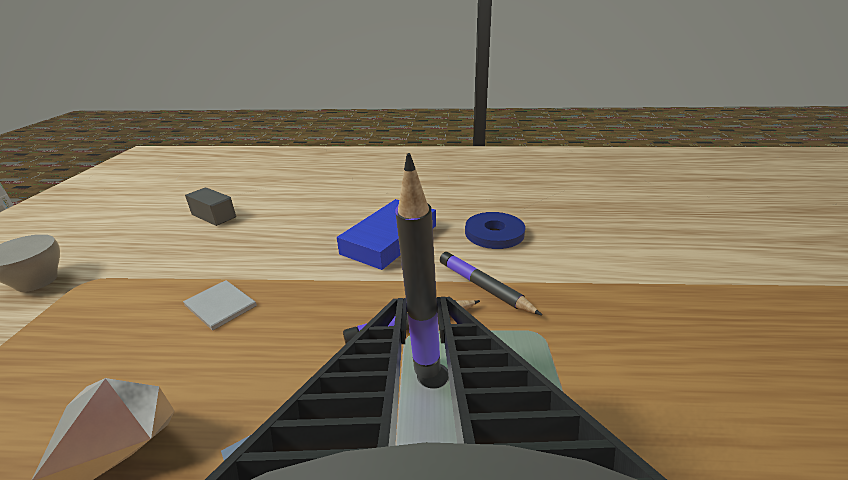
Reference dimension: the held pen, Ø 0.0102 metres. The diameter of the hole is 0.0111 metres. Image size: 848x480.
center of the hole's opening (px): (433, 375)
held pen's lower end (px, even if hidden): (427, 368)
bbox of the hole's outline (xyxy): [418, 364, 448, 387]
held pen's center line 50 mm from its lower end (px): (418, 269)
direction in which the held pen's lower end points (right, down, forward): [0.06, 0.80, 0.60]
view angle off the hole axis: 41 degrees
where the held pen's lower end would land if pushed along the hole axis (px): (427, 369)
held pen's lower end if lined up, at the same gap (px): (433, 374)

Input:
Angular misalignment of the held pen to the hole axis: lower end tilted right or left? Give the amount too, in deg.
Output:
right, 2 degrees

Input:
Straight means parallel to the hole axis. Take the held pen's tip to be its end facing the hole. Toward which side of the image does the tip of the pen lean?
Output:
Right

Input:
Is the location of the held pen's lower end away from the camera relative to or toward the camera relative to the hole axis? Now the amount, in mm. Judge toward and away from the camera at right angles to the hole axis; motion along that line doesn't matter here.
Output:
away, 2.8 mm

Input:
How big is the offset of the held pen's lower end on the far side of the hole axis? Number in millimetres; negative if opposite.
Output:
+2.8

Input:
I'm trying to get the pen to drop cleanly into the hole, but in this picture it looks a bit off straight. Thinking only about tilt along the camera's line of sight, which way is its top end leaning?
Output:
Toward the camera
